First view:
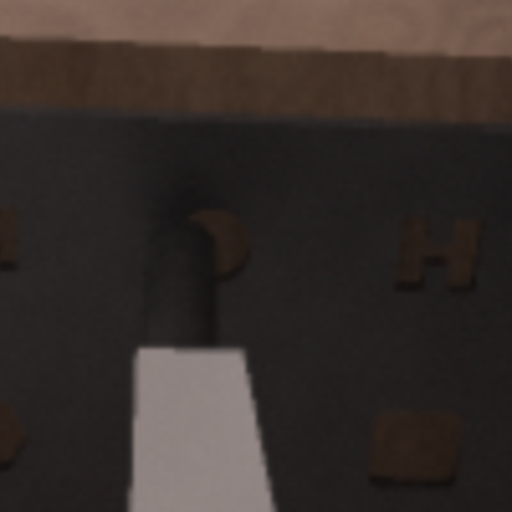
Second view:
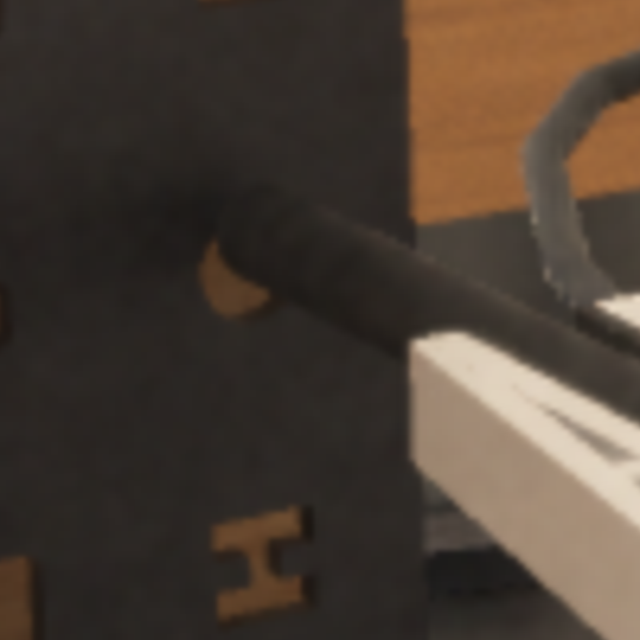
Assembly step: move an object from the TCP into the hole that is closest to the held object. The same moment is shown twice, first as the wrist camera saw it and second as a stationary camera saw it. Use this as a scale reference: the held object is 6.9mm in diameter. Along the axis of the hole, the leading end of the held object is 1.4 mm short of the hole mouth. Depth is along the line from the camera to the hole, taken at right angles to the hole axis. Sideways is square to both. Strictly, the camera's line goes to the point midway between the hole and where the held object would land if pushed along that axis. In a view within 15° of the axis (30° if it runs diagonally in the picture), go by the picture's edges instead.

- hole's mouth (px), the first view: [211, 247]

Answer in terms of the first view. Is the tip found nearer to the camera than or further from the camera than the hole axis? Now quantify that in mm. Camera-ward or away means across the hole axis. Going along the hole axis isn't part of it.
0 mm

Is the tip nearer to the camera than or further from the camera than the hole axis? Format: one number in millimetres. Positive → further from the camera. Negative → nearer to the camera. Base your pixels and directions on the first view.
0

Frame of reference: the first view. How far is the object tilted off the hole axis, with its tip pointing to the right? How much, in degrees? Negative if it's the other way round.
+1
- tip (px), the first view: [181, 251]
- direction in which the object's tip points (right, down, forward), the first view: [0.00, -0.54, 0.84]
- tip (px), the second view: [260, 231]
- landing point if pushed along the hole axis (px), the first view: [181, 245]
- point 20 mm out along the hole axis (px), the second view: [390, 344]
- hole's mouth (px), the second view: [252, 267]
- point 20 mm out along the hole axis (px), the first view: [216, 341]
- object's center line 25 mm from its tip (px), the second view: [436, 320]
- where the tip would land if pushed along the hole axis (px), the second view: [251, 226]
